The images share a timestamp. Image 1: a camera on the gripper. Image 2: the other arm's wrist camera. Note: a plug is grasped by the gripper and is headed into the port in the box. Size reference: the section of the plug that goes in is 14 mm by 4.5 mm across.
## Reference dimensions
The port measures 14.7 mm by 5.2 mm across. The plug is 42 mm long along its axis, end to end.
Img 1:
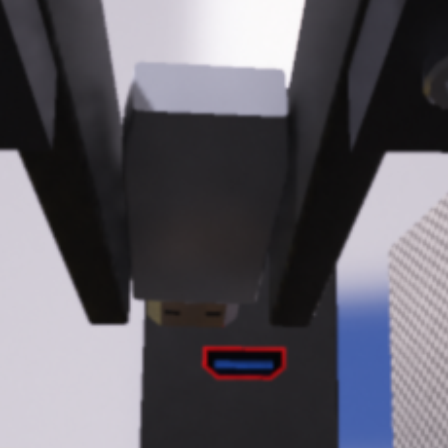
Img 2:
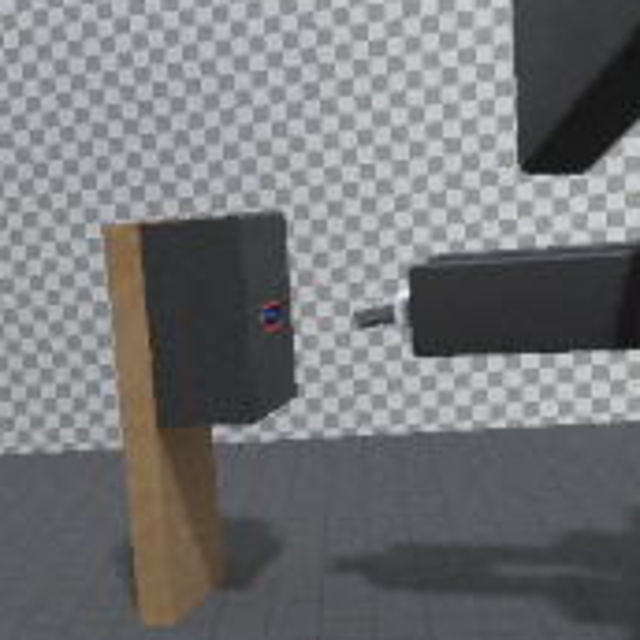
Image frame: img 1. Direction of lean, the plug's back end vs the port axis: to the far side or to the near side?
Far side

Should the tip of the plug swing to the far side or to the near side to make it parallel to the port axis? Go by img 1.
Far side

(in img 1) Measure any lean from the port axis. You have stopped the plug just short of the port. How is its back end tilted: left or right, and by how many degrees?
Right, 2°

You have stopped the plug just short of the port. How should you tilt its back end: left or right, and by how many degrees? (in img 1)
Left, 2°

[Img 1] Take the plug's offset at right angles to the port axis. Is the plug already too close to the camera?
Yes
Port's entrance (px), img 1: (244, 363)
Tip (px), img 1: (191, 314)
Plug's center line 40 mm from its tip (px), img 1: (208, 109)
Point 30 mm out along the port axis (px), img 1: (258, 298)
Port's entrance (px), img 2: (272, 315)
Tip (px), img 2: (360, 317)
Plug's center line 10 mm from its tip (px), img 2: (403, 309)
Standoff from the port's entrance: 24 mm
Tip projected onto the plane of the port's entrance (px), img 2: (260, 322)
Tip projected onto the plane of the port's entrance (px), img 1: (192, 363)
